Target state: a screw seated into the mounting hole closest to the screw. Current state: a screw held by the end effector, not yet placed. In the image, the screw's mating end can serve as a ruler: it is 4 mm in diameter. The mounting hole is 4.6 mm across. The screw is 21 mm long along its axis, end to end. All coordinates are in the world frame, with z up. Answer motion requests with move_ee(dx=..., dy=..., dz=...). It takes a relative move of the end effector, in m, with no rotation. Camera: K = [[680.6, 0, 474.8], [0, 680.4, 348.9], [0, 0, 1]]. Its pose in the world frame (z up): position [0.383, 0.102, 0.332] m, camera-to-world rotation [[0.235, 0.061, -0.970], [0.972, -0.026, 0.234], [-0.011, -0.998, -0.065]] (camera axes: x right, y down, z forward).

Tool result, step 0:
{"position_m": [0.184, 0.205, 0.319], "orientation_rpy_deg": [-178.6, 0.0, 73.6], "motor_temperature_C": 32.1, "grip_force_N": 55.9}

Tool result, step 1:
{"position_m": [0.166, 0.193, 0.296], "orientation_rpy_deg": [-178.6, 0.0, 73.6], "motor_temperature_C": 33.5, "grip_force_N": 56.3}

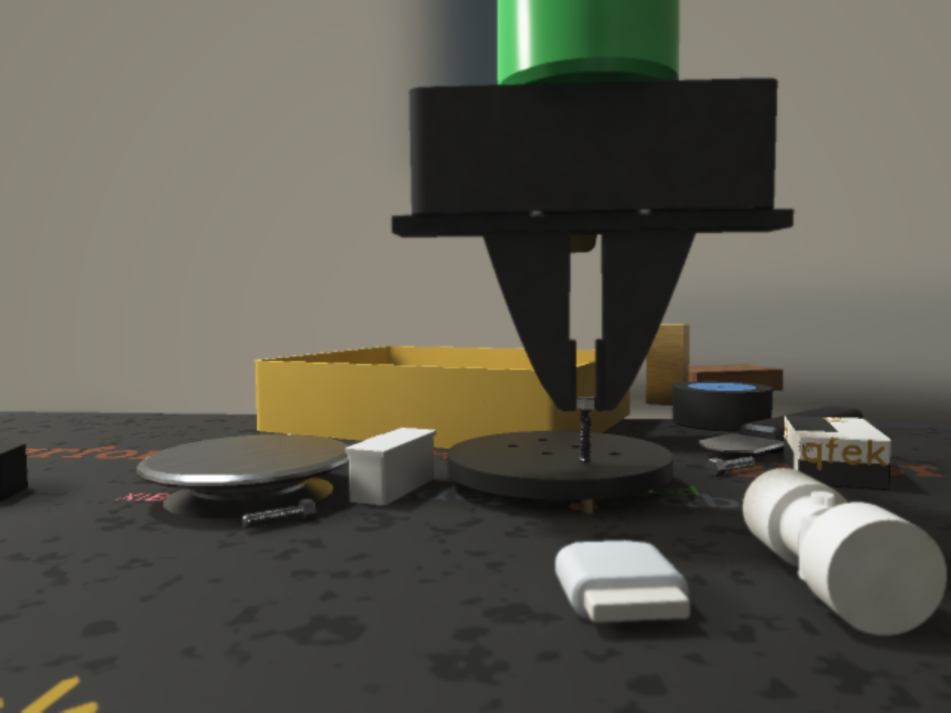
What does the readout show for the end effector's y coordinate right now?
0.193
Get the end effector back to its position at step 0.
move_ee(dx=0.018, dy=0.012, dz=0.023)
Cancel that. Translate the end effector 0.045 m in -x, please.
move_ee(dx=-0.045, dy=0.000, dz=0.000)
